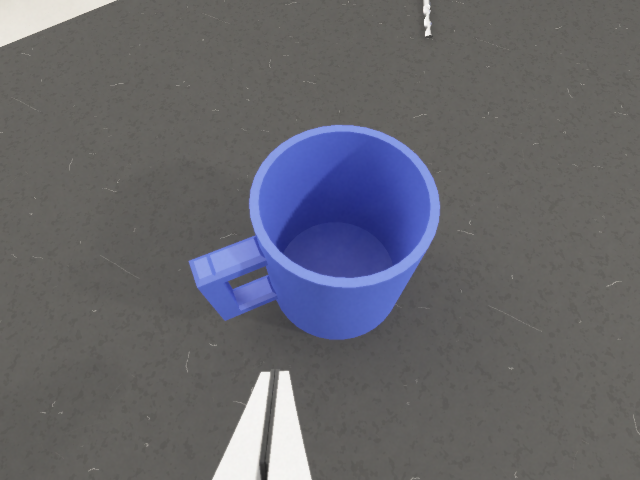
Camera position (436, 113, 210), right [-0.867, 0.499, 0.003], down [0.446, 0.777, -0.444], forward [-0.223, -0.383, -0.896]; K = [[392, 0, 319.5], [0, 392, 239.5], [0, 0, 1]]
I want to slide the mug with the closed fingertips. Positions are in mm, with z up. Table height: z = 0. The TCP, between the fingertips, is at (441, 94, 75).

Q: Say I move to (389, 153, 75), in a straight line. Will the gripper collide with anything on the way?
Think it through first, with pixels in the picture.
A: Path of the gripper's tip: (276, 384) to (523, 476)
Height above the table: 75 mm to 75 mm
Nothing is in the way.
Answer: No.
